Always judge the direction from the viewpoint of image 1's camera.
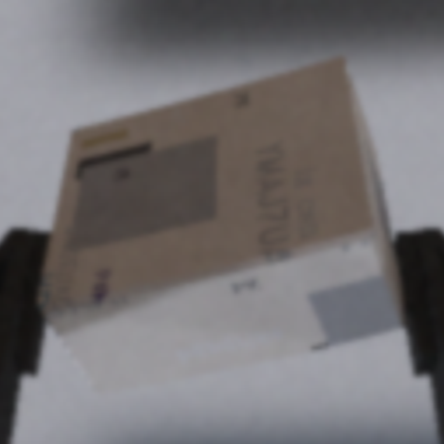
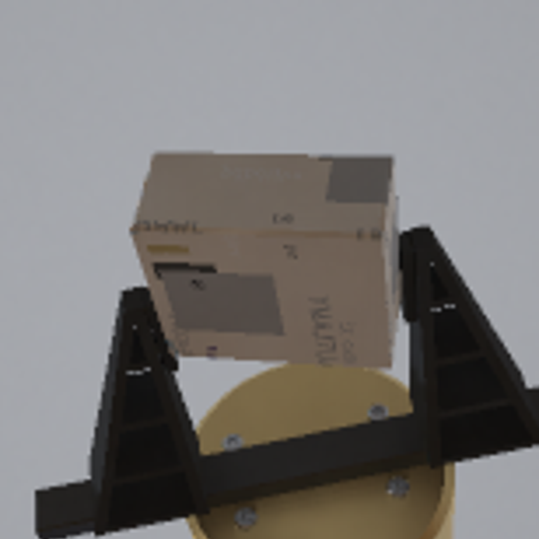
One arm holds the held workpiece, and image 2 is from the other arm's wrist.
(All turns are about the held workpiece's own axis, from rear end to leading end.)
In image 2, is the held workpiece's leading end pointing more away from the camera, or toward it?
toward
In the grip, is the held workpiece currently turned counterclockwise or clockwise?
counterclockwise
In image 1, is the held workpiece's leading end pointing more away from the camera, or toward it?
away
